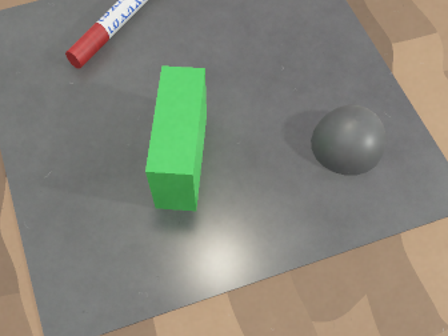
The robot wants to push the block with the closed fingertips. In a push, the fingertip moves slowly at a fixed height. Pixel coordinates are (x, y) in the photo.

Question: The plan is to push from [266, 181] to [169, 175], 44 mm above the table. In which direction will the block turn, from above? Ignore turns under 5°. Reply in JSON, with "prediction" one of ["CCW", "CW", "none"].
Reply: {"prediction": "CW"}
